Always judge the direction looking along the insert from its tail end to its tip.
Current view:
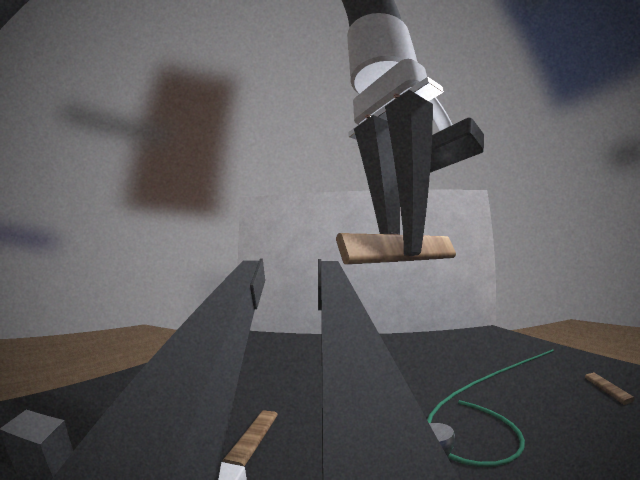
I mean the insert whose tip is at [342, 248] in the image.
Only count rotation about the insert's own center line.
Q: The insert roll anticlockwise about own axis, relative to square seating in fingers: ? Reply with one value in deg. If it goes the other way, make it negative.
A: -23.1
